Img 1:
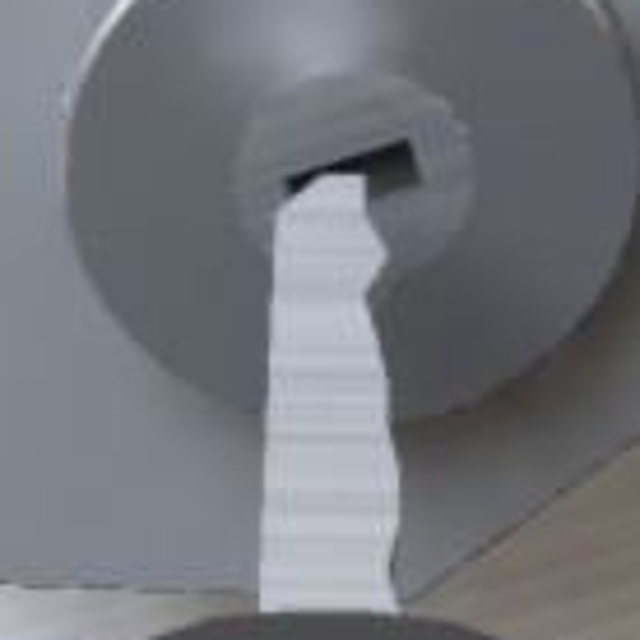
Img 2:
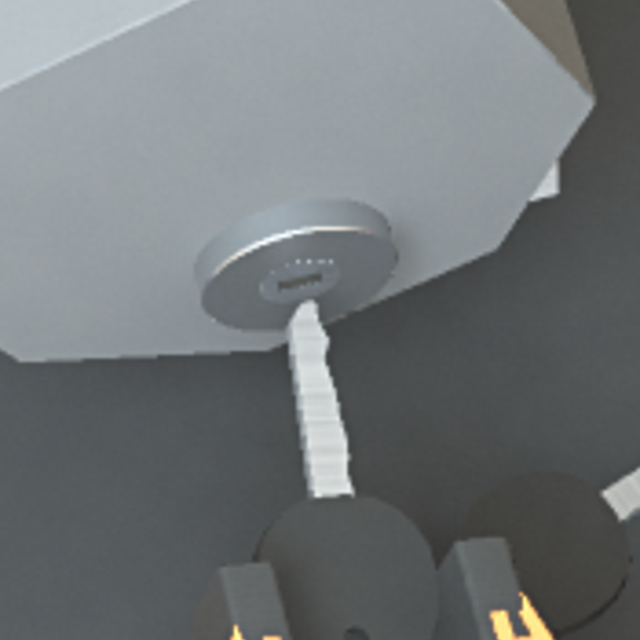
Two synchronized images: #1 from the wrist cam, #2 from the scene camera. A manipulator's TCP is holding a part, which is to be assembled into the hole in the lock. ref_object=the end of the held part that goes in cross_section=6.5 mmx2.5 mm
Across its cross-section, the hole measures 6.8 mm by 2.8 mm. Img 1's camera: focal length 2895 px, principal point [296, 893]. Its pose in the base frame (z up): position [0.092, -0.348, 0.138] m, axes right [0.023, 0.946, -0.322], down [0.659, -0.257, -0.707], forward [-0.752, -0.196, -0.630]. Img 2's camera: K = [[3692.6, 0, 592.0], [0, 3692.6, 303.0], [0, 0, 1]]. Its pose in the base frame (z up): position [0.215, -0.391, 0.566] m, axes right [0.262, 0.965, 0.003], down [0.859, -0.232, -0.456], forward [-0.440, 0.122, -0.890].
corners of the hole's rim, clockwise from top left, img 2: [277, 282], [321, 272], [322, 280], [278, 291]
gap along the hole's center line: 5.3 mm
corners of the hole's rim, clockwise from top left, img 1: [282, 177], [408, 137], [424, 184], [300, 223]
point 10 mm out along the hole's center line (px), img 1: [361, 275]
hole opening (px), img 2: [300, 281]
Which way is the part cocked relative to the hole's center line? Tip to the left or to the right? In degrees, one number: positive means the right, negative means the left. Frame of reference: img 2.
6.7
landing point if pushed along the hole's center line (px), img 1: [339, 146]
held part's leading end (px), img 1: [343, 194]
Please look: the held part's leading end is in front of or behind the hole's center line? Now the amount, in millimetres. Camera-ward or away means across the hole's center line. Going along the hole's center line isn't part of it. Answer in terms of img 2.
in front, 2.1 mm
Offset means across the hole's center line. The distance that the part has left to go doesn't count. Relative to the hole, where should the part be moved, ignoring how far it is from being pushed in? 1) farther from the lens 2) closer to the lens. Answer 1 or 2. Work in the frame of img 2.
1
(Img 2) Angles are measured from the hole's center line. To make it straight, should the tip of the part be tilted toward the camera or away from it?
The tip should be tilted 9.7° away from the camera.
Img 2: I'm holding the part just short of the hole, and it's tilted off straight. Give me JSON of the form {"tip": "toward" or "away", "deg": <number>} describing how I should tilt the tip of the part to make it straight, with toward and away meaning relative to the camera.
{"tip": "away", "deg": 9.7}
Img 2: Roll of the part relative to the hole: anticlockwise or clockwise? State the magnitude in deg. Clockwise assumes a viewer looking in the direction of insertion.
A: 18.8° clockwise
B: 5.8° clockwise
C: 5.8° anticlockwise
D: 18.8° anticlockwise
A
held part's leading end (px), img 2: [306, 305]
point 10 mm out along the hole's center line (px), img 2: [315, 338]
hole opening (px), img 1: [353, 181]
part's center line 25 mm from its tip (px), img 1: [334, 551]
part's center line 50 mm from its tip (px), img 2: [350, 627]
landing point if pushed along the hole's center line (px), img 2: [298, 275]
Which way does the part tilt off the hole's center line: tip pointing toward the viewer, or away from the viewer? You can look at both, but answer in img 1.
toward
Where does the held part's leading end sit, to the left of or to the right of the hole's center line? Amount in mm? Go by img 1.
left, 0.6 mm
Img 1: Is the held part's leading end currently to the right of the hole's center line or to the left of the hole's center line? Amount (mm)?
left, 0.6 mm
